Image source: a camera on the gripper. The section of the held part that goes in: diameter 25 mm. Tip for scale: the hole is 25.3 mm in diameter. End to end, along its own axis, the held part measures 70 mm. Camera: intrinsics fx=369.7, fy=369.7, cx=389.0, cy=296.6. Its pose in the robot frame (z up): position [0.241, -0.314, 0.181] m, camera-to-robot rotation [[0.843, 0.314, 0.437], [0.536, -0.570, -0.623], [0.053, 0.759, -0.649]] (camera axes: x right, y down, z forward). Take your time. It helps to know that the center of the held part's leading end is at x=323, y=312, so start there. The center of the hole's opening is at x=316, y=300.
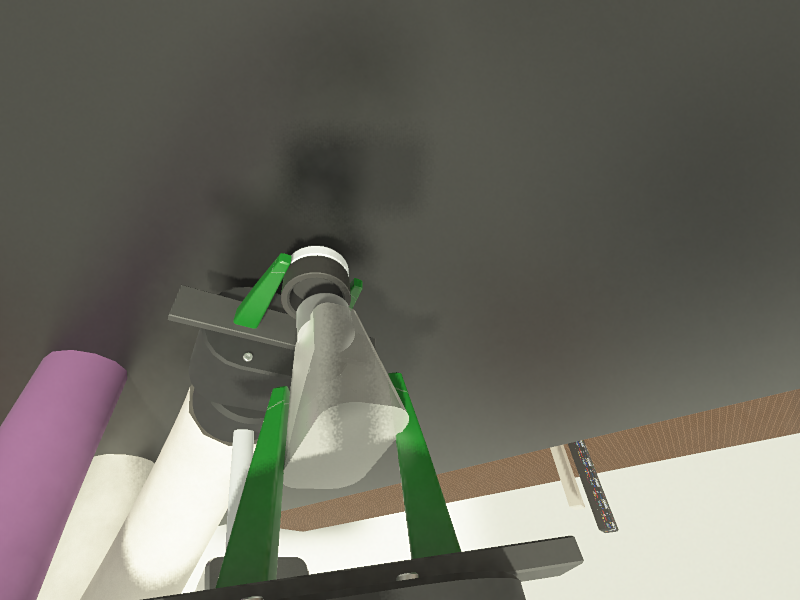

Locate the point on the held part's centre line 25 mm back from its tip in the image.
x=328, y=351
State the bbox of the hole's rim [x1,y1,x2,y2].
[289, 279, 343, 319]
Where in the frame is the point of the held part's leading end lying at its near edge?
x=323, y=292
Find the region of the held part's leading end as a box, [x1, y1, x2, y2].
[297, 292, 348, 331]
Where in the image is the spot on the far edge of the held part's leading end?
x=322, y=331
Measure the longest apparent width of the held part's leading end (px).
51
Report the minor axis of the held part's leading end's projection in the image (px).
38
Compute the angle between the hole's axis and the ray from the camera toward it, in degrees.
41
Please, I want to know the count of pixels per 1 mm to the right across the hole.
2.1
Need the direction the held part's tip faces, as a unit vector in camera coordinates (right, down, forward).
[-0.23, -0.61, 0.76]
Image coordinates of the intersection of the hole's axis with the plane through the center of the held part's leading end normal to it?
x=316, y=308
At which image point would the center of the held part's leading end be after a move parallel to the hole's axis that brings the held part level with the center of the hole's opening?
x=323, y=304
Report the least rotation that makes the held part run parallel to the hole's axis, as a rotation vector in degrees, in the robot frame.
[4, -4, 1]
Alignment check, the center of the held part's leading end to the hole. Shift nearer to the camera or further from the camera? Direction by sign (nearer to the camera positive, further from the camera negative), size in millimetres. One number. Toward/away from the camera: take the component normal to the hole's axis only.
+3
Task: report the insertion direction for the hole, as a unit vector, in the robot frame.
[0.01, -0.17, -0.99]
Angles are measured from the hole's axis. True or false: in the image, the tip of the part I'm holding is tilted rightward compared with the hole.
False
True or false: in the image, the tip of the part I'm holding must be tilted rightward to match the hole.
True
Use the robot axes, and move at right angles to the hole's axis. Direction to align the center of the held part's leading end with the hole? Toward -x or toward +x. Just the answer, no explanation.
-x
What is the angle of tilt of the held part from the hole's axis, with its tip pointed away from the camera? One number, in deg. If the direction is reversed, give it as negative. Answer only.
+2
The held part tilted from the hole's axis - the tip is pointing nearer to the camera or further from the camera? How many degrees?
2 degrees further
